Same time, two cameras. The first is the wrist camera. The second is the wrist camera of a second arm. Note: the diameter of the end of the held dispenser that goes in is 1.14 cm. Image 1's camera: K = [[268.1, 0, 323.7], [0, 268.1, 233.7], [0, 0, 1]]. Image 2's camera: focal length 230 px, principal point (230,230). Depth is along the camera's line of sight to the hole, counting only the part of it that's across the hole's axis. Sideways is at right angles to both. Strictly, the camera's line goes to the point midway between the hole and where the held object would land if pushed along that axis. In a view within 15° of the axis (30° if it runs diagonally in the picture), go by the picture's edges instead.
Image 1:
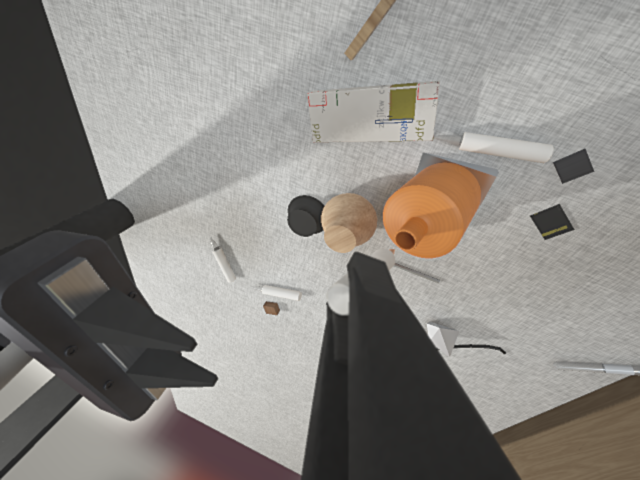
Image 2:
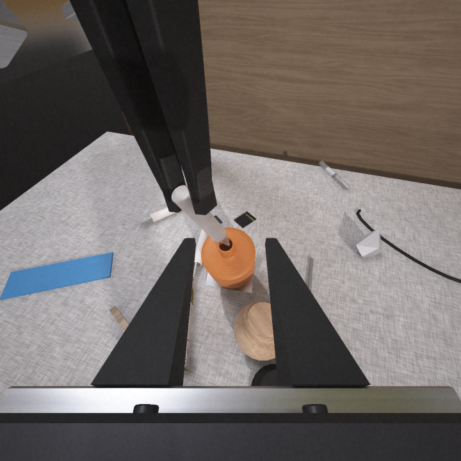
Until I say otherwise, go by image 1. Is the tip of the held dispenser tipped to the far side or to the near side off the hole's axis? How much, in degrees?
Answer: far side, 19 deg
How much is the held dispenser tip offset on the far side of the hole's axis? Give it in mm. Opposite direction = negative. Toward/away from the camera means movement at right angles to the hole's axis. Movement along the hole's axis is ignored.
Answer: 5.8
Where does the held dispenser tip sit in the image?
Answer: (393,250)
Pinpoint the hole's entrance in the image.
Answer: (405,240)
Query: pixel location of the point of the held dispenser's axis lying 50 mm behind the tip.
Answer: (370,271)
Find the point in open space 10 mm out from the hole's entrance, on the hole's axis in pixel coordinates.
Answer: (399,246)
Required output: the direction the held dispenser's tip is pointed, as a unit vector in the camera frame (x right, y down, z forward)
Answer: [0.48, -0.19, 0.86]
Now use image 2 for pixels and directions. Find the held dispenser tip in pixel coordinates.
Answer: (228,244)
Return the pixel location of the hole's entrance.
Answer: (225,244)
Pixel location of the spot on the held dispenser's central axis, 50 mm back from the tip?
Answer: (206,221)
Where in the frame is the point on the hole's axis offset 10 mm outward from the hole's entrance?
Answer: (224,241)
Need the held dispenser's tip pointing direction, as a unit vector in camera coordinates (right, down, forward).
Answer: [0.38, 0.45, 0.81]
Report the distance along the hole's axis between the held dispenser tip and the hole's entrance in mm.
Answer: 10.3 mm
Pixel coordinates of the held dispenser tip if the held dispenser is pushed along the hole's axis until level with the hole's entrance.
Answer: (229,248)
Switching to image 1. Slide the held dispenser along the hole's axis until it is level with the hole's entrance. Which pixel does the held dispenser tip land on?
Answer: (399,243)
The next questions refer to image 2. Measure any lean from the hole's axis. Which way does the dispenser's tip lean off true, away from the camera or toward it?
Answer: Toward
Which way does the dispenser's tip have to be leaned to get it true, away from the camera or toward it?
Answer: Away
